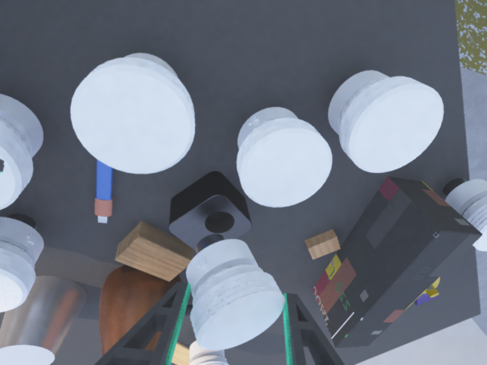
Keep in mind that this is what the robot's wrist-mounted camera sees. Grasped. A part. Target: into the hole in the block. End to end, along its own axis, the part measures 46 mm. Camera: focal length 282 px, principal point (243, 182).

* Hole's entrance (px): (219, 222)
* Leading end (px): (210, 244)
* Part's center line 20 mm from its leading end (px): (223, 274)
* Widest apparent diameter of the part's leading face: 30 px
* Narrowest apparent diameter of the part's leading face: 18 px
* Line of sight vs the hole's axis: 45°
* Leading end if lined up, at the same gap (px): (222, 240)
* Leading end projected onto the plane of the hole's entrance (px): (209, 226)
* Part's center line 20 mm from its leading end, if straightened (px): (213, 276)
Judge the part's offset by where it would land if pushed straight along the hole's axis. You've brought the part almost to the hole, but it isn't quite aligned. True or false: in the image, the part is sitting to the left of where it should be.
True
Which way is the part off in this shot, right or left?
It's off to the left.
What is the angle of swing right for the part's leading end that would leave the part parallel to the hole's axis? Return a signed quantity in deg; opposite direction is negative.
14
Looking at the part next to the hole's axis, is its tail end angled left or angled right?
Right
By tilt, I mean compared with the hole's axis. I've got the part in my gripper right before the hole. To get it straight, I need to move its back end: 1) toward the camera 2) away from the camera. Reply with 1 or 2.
1
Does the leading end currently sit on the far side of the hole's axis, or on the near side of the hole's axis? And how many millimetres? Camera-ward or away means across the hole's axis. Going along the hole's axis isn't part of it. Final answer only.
Far side, 2.0 mm
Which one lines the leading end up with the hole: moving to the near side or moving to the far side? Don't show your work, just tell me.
Near side
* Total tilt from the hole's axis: 14°
